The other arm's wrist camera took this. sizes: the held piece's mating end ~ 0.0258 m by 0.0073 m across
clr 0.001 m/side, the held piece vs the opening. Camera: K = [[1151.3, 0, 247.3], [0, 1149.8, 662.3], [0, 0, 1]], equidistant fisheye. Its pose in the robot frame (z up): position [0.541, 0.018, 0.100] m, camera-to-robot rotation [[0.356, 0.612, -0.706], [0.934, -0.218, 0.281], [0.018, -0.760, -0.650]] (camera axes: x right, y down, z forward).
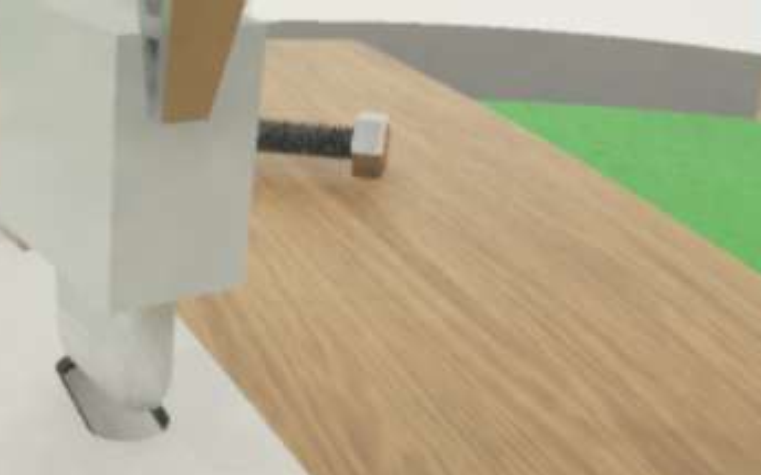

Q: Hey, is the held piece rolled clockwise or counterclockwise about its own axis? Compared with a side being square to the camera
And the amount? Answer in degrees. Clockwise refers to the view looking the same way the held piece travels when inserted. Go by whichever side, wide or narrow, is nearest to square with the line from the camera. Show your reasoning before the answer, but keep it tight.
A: Across its leading end, its midline runs from (90, 378) to (130, 367)
Square to the camera, that would run from (88, 372) to (133, 373)
So it's rolled about 28° counterclockwise
So: Counterclockwise, 28 degrees
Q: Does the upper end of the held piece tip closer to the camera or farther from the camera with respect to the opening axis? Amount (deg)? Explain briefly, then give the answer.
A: Leading end at (110, 373)
30 mm back along its center line: (115, 169)
If it were straight, that would be at (102, 164)
The difference has a component of 4.7 px closer to the camera
At about 2.1 px/mm, that's 4.7 / 2.1 = 2.2 mm
Its upper end leans asin(2.2 / 30) = 4° that way, so its leading end points farther from the camera
So: Closer, 4 degrees
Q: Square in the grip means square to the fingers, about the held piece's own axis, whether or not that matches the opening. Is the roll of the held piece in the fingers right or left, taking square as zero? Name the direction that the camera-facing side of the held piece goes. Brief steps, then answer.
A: Across its leading end, its midline runs from (90, 378) to (130, 367)
Square in the fingers, that would run from (89, 376) to (132, 369)
So it's rolled about 8° right
So: Right
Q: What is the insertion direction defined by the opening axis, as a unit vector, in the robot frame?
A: [0.00, 0.00, -1.00]
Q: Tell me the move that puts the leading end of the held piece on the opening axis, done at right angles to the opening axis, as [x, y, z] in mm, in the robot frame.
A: [-0.2, -0.3, 0.0]
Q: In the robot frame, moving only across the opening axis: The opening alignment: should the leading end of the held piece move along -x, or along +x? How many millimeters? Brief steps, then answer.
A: Move right ≈ -0.3 mm, along [0.24, 0.97, 0.00]
Move farther from the camera ≈ 0.1 mm, along [-0.97, 0.24, 0.00]
x: -0.3 × 0.24 + 0.1 × -0.97 = -0.2 mm
So: -x, 0.2 mm
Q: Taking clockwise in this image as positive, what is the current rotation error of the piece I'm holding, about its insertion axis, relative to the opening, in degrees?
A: -12°
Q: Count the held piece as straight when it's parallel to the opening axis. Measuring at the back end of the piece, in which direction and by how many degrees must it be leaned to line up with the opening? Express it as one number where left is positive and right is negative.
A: +3°
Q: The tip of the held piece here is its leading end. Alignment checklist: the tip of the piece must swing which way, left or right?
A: right
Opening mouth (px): (109, 391)
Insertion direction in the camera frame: [-0.02, 0.76, 0.65]
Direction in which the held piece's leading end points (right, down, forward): [-0.08, 0.71, 0.70]
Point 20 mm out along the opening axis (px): (103, 257)
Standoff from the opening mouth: 2.9 mm
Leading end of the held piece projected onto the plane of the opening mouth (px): (111, 391)
